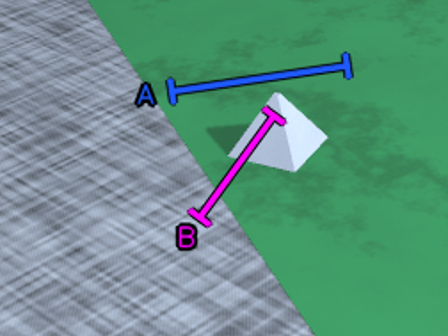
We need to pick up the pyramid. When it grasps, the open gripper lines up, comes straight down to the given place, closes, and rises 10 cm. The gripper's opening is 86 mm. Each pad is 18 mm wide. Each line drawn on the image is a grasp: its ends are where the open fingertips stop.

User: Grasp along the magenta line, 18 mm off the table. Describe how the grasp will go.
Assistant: A finger hits the pyramid on the way in.
